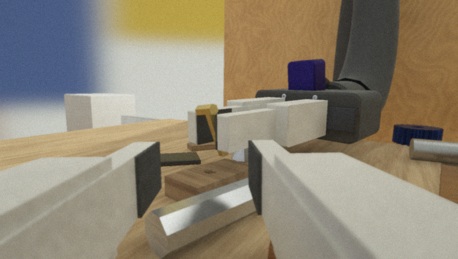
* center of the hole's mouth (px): (210, 171)
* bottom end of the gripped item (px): (224, 154)
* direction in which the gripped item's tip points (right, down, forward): [0.28, 0.92, 0.26]
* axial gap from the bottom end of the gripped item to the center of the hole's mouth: 13 mm
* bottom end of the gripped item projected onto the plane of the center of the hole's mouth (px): (224, 172)
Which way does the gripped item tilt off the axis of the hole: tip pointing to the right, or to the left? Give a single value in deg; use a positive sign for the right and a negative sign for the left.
18
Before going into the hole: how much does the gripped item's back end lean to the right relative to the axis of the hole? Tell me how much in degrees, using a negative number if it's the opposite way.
-18
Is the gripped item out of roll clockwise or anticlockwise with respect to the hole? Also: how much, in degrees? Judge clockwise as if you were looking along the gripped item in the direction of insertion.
Unclear from this view: somewhere between 28° clockwise and 13° anticlockwise. A closer look or another angle would help.
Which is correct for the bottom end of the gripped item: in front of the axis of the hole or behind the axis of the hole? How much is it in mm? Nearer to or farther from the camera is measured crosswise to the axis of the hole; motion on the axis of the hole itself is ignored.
Hard to tell from this view: probably between 4 mm in front and 6 mm behind. I'd look again from closer, or from another side.
